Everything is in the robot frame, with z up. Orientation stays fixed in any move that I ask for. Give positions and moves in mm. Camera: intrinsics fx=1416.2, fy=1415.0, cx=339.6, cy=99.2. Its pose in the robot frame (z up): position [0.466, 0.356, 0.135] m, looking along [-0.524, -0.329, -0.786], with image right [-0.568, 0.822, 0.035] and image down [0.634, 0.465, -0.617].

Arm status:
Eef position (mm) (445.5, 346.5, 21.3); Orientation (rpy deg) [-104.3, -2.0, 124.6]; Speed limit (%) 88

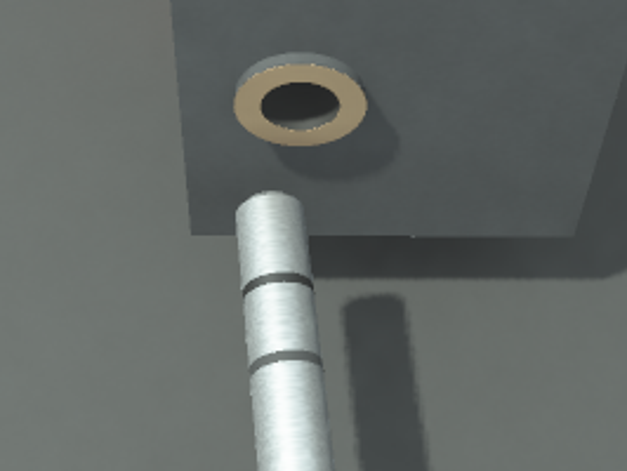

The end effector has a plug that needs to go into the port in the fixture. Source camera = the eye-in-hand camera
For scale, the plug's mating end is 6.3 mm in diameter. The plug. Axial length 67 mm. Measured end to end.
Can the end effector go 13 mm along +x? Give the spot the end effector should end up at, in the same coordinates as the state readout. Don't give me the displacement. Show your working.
Now at (445.5, 346.5, 21.3)
Move by (13.0, 0.0, 0.0)
x: 445.5 + 13.0 = 458.5
y: 346.5 + 0.0 = 346.5
z: 21.3 + 0.0 = 21.3
Answer: (458.5, 346.5, 21.3)
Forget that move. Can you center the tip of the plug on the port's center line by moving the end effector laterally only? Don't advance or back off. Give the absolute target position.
(443.9, 348.8, 32.3)
